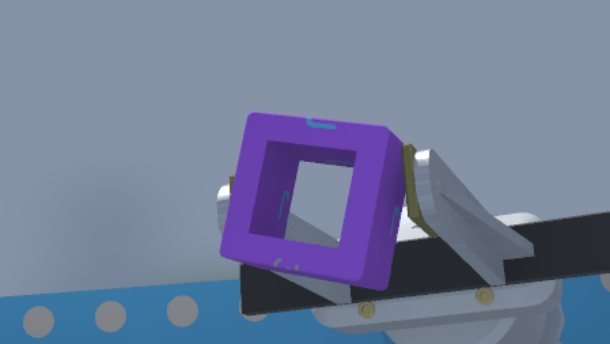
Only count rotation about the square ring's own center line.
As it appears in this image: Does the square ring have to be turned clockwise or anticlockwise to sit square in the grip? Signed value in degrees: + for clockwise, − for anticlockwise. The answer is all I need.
-17
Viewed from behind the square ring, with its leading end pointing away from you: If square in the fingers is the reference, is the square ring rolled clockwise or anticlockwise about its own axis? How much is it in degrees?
17° anticlockwise
